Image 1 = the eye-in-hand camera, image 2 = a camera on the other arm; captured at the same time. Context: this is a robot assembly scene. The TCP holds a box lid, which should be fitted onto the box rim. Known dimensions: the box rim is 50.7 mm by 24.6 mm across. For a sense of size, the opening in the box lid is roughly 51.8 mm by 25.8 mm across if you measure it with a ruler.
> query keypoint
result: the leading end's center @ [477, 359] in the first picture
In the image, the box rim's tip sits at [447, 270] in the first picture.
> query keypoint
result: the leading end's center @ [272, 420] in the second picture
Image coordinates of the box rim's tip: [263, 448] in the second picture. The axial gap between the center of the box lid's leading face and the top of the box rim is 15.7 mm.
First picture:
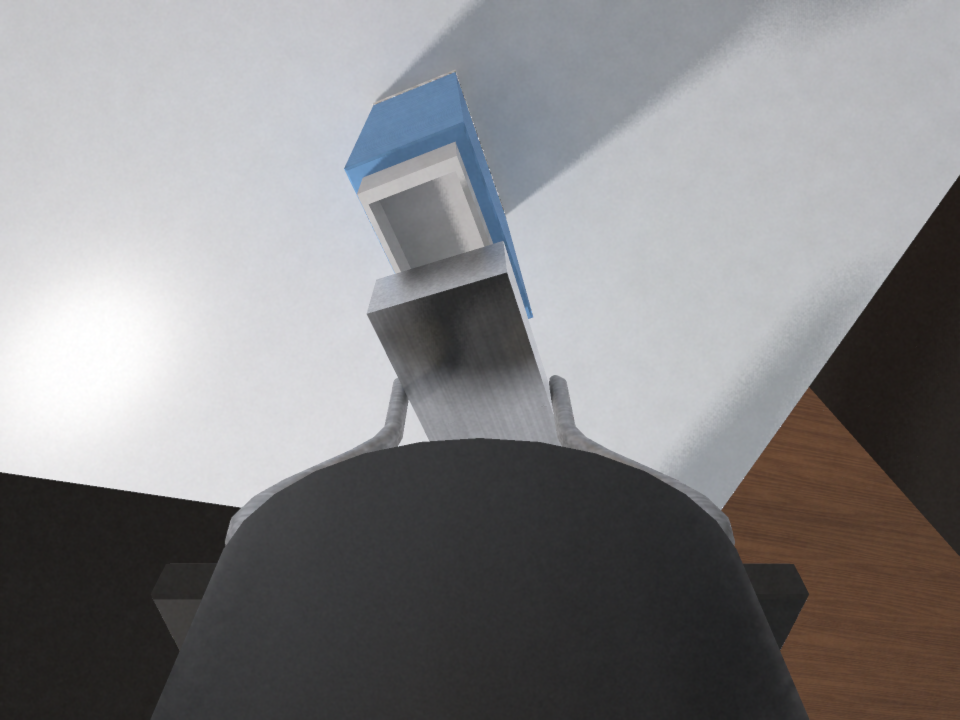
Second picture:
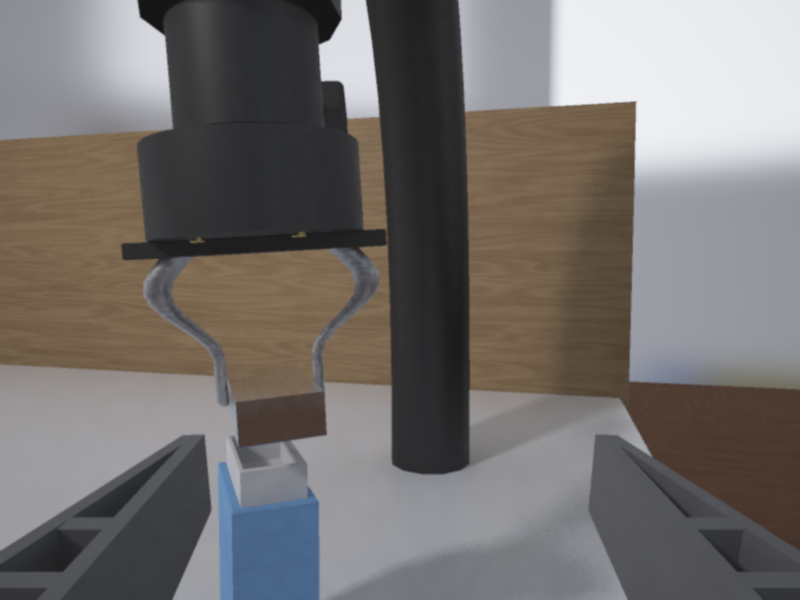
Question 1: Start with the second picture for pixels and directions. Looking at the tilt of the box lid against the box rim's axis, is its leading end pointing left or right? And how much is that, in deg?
right, 3°
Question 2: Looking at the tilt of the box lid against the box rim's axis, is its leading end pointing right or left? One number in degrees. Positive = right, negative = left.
+3
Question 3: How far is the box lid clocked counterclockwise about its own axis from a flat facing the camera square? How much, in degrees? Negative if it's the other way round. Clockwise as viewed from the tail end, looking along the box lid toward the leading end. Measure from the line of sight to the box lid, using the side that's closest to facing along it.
+7
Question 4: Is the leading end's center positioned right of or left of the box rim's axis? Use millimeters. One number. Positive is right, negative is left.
+3.5
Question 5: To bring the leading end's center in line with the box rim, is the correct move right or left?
left
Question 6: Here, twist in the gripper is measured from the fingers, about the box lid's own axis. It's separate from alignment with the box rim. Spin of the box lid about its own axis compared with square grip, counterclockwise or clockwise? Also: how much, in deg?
counterclockwise, 18°
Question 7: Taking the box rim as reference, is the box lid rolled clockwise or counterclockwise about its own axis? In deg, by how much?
clockwise, 2°
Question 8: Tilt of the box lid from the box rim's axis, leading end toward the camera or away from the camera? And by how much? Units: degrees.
away, 1°
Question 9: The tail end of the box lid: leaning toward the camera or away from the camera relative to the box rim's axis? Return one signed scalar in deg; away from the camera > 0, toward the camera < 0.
-1
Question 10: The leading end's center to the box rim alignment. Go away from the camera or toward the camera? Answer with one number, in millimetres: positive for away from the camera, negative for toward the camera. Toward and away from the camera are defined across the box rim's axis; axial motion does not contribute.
+17.5
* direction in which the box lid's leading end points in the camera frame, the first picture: [-0.02, -0.56, 0.83]
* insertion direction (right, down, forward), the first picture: [-0.06, -0.55, 0.83]
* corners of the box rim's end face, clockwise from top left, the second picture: [226, 434], [282, 428], [307, 464], [240, 472]
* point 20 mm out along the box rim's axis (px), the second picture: [263, 399]
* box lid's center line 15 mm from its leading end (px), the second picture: [270, 381]
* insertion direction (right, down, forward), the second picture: [0.00, 1.00, 0.06]
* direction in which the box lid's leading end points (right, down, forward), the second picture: [0.04, 1.00, 0.08]
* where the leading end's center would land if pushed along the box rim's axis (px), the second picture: [272, 461]
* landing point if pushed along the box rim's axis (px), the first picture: [474, 327]
